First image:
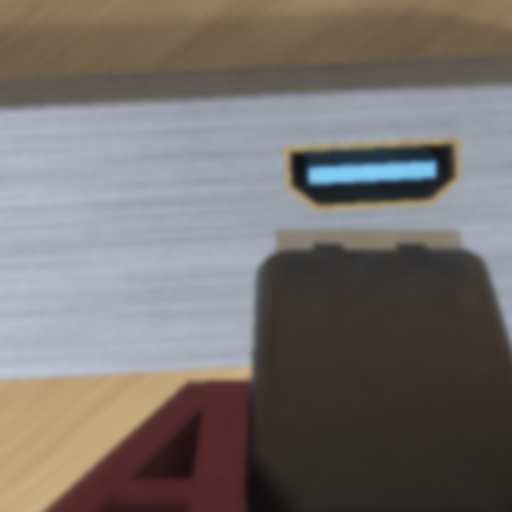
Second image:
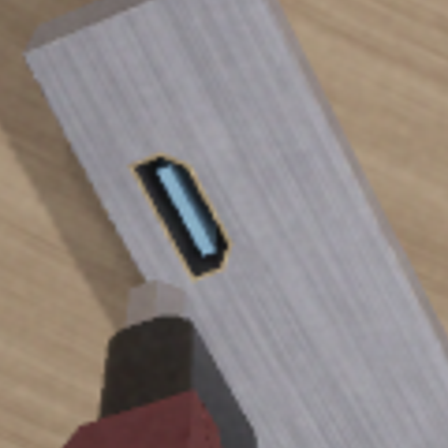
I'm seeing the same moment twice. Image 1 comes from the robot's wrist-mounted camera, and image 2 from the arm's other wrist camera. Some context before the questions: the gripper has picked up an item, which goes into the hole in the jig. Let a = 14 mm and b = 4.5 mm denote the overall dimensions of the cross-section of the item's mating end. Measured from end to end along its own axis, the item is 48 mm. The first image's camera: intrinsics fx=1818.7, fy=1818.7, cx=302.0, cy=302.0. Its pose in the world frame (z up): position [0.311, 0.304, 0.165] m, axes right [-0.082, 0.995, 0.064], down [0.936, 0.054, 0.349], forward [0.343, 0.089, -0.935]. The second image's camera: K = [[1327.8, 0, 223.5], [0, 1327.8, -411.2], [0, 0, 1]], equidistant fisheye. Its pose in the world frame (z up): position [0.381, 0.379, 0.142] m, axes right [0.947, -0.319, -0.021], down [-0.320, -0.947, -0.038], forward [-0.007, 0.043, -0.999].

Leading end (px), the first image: (367, 256)
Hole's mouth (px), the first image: (373, 175)
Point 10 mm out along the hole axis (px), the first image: (385, 209)
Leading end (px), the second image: (185, 338)
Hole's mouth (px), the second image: (186, 214)
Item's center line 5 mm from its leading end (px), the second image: (184, 367)
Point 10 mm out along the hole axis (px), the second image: (181, 255)
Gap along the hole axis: 22.3 mm
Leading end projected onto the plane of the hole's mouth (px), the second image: (195, 236)
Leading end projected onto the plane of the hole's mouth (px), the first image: (342, 174)
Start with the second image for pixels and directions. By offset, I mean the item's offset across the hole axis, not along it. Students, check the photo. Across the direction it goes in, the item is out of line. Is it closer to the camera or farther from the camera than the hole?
Farther
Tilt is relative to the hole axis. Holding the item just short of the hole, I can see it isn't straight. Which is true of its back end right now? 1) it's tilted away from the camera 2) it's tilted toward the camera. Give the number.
1
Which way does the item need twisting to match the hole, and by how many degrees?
Counterclockwise, 1.8°
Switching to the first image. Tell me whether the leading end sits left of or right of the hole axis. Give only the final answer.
Left
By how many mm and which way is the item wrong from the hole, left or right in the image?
2.6 mm left
